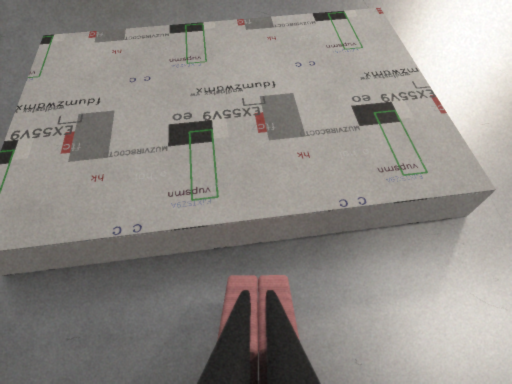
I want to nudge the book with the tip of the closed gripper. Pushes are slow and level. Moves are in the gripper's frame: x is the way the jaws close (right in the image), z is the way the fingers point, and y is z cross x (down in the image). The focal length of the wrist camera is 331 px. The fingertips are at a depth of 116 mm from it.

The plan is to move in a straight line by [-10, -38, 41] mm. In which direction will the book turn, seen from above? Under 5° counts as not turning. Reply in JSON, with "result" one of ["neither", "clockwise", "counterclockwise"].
{"result": "neither"}

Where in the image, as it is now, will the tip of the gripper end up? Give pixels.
[233, 167]

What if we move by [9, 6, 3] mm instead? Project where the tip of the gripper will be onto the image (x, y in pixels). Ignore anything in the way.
[281, 305]
